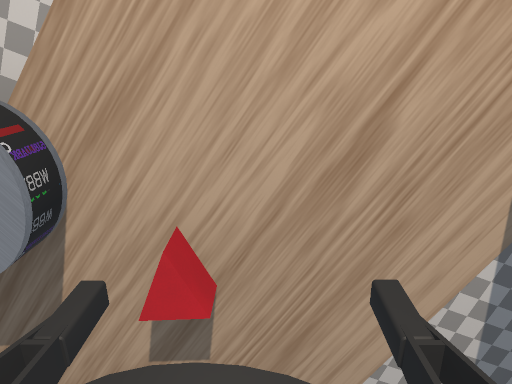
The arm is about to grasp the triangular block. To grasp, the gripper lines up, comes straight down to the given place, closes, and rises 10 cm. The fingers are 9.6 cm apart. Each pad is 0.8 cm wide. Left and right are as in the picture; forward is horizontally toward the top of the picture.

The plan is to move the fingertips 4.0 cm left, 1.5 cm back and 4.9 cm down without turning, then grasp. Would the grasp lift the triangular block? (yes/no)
yes

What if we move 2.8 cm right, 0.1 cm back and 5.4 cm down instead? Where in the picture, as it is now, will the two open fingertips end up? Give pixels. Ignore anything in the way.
(205, 231) and (395, 230)

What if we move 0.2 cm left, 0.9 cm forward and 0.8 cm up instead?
(88, 283) and (374, 283)
